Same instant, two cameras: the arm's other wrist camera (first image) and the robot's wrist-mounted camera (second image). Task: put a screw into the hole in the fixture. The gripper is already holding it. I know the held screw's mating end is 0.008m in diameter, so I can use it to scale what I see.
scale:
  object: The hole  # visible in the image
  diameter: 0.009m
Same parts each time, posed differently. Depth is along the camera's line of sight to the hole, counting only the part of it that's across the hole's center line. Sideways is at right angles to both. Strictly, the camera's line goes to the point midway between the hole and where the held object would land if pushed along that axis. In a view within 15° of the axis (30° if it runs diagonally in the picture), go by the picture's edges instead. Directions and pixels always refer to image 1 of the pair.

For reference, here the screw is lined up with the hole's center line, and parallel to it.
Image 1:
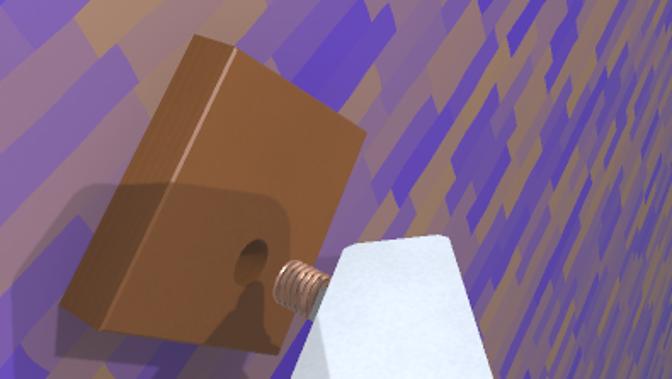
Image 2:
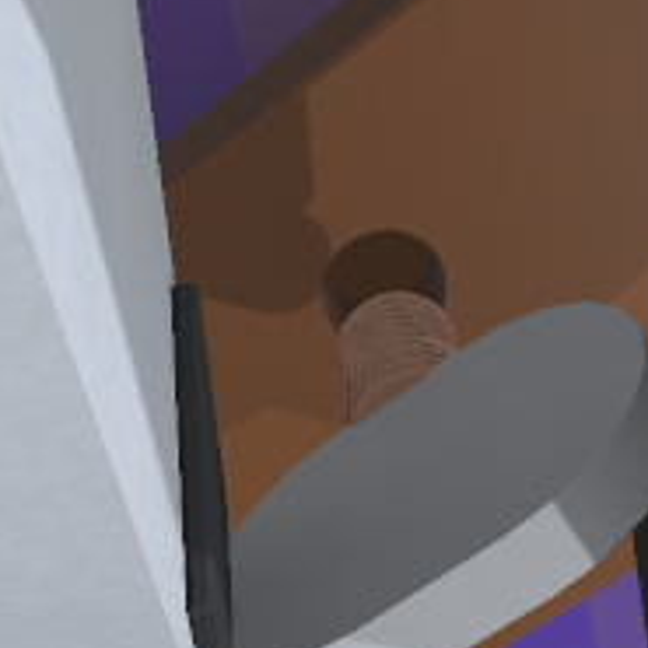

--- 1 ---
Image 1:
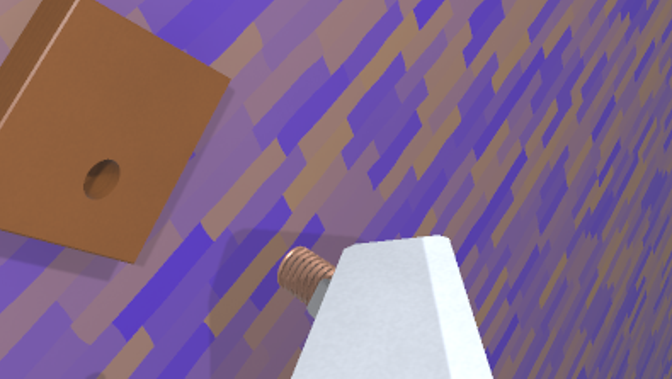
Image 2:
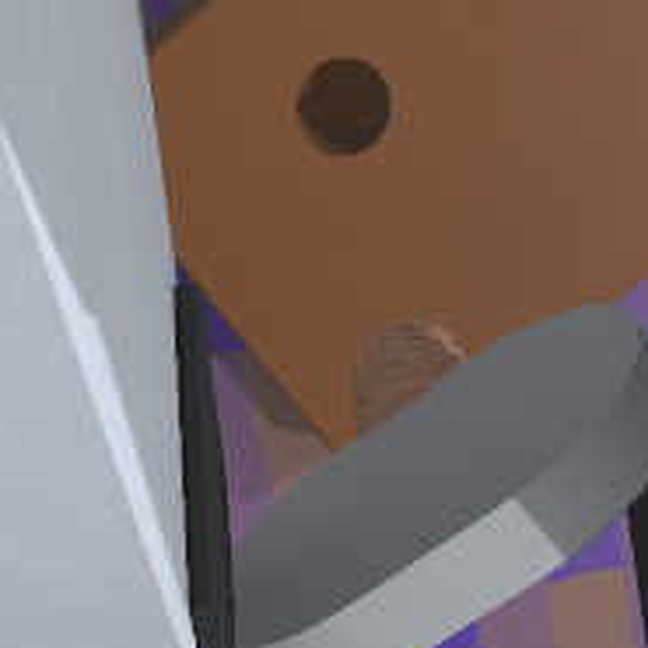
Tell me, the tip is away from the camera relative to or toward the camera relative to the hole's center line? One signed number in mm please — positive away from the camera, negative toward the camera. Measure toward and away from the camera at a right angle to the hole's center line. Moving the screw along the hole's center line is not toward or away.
1
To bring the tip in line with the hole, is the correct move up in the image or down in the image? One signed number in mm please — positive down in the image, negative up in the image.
4
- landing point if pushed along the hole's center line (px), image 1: x=118, y=163

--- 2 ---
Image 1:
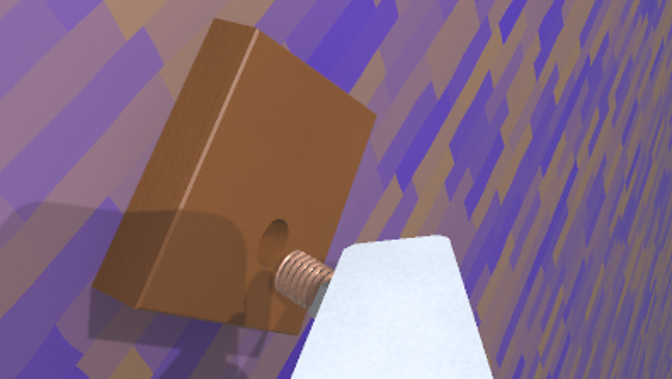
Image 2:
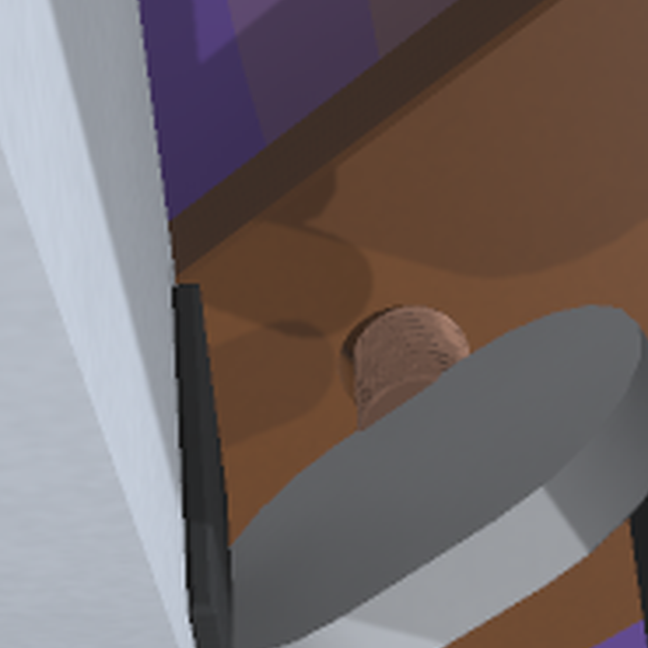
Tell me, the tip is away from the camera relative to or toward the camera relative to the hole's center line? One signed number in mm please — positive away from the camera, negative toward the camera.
-2
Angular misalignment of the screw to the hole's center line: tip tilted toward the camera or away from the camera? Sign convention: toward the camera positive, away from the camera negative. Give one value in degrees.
-0.9
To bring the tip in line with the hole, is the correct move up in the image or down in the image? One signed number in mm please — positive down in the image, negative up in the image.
-3
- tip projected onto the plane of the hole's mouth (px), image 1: x=260, y=258
